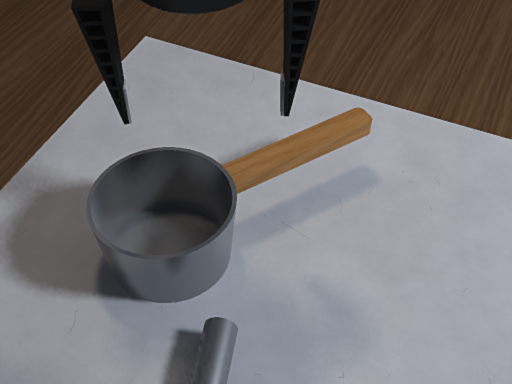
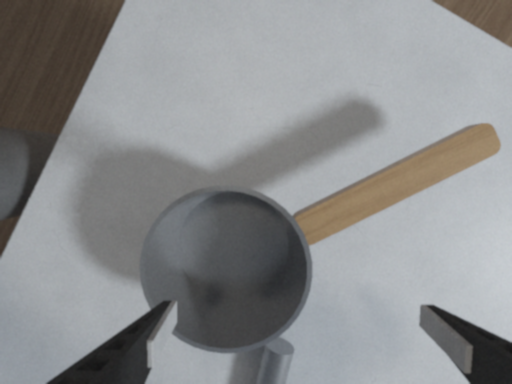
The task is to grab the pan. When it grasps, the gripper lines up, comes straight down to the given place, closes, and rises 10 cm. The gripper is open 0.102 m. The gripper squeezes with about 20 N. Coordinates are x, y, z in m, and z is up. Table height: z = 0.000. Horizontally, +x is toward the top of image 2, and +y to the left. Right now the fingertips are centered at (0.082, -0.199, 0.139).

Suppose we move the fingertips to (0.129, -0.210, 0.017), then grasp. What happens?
A finger hits the pan on the way in.

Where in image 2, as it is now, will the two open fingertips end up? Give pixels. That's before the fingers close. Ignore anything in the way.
(229, 182) and (360, 183)

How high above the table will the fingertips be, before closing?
0.017 m
